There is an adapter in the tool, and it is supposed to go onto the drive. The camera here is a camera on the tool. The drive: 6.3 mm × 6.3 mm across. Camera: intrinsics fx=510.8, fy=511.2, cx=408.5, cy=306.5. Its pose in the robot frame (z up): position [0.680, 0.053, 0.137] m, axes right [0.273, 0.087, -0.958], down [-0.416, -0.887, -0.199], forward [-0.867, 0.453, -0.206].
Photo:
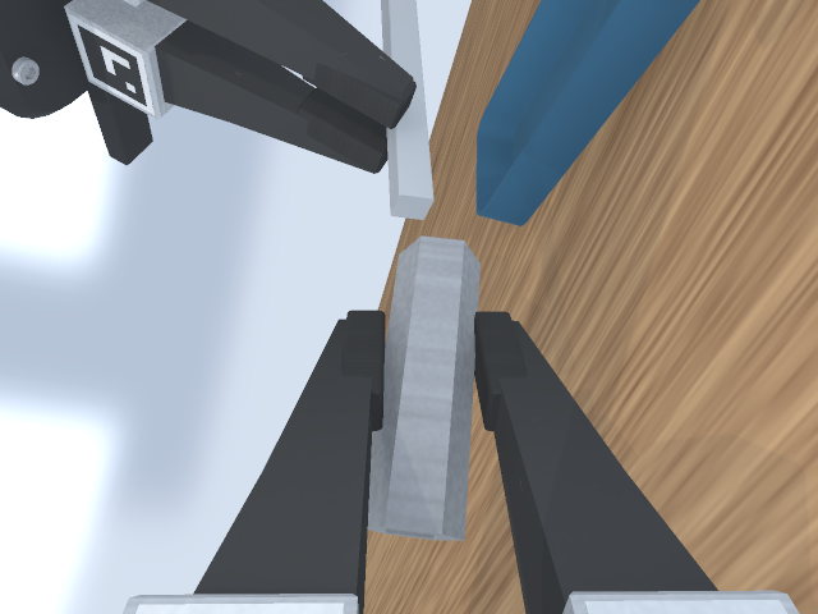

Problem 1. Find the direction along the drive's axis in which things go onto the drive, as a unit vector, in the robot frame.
[0.00, 0.99, 0.14]

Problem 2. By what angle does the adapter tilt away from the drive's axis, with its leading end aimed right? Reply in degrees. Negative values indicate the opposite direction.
9

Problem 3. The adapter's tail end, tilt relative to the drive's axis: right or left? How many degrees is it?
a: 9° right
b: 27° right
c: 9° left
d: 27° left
c

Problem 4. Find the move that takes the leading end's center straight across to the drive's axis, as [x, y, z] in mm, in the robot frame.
[-0.6, -0.6, 4.1]

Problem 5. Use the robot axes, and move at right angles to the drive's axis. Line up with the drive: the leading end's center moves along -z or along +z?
+z

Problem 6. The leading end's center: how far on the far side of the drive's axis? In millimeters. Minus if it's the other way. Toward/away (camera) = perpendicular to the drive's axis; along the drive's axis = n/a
0.9

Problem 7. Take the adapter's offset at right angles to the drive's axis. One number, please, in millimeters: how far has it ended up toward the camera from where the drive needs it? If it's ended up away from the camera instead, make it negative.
-0.9 mm

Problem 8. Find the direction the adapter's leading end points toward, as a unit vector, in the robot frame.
[-0.01, 1.00, -0.03]

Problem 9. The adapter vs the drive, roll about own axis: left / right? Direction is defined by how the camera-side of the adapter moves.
left

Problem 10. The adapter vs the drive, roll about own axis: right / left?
left

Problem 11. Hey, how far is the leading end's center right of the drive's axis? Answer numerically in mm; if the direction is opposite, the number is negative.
4.1

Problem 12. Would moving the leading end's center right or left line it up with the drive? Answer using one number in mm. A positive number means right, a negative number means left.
-4.1

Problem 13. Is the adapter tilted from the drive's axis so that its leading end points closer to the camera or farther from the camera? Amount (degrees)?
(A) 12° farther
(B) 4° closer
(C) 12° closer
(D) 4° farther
D

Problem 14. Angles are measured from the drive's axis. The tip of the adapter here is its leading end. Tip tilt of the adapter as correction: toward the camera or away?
As correction, the tip should be tilted 4° toward the camera.

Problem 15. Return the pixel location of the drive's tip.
[411, 207]

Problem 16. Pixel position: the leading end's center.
[439, 257]

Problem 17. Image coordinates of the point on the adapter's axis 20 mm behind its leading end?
[428, 368]

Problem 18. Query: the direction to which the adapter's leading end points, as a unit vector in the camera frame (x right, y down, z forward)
[0.11, -0.88, 0.47]

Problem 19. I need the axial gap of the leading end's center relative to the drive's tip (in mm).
10.0

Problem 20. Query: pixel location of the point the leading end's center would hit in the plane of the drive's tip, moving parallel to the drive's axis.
[435, 208]

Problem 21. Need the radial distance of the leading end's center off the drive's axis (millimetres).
4.2
